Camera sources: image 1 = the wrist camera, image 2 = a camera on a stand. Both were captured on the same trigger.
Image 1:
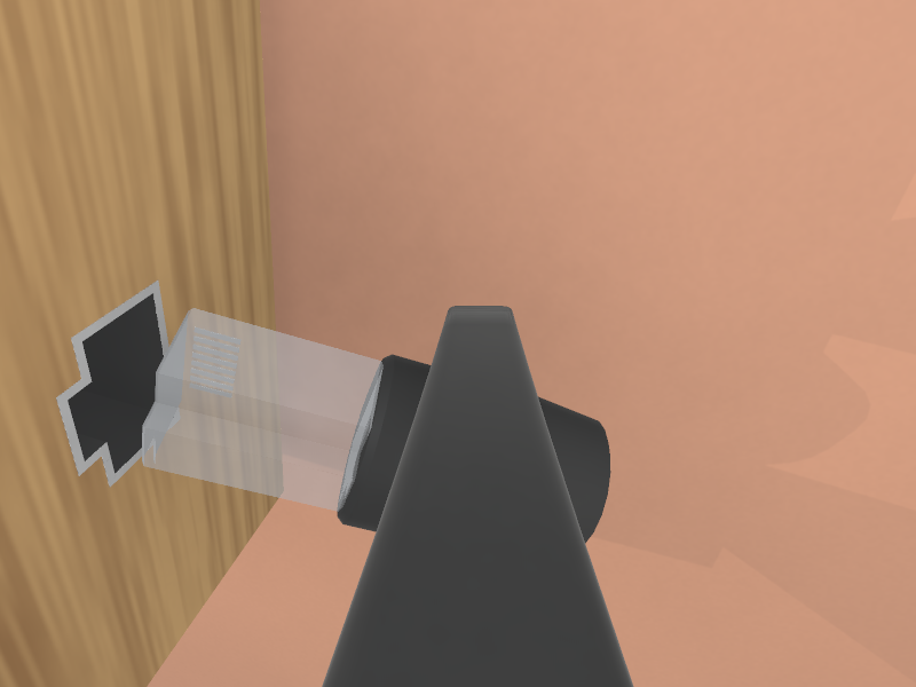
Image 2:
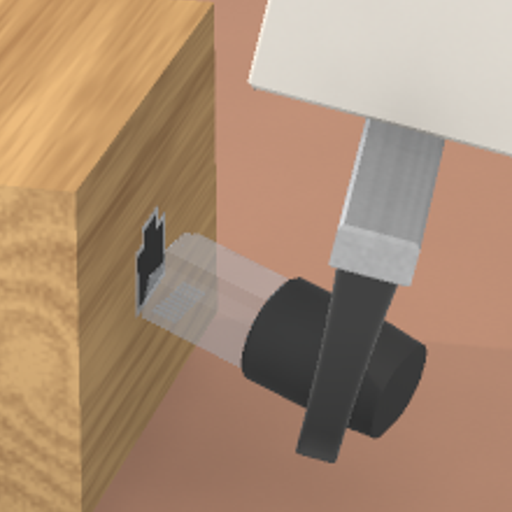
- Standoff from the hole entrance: 2.4 mm
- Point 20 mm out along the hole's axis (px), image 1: (381, 455)
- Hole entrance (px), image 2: (150, 264)
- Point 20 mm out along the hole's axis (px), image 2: (304, 279)
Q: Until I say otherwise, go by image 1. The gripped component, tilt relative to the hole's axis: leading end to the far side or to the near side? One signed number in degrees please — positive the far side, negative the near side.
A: -21
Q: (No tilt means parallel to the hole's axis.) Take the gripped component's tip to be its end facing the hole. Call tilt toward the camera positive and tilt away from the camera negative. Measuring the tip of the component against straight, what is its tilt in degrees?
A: +21°
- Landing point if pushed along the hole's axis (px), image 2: (150, 272)
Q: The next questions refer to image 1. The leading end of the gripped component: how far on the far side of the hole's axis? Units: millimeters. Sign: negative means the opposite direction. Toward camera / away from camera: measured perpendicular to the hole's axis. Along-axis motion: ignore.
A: 0.9
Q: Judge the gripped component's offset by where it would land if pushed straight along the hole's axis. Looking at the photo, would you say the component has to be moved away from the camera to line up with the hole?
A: No
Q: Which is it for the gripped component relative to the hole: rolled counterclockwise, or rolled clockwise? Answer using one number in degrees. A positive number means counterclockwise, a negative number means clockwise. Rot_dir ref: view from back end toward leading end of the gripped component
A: 10
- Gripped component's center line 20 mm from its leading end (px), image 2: (303, 343)
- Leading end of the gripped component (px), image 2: (168, 274)
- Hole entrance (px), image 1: (133, 384)
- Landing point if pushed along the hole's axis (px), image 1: (143, 380)
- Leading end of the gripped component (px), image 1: (170, 387)
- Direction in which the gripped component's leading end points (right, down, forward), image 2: [-0.85, -0.39, 0.35]
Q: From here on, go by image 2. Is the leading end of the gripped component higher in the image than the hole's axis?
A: No
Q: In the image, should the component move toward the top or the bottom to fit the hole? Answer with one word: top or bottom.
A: top
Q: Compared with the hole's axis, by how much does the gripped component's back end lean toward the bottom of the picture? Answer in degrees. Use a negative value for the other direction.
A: 20
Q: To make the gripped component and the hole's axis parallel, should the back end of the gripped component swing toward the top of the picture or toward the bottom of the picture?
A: Up
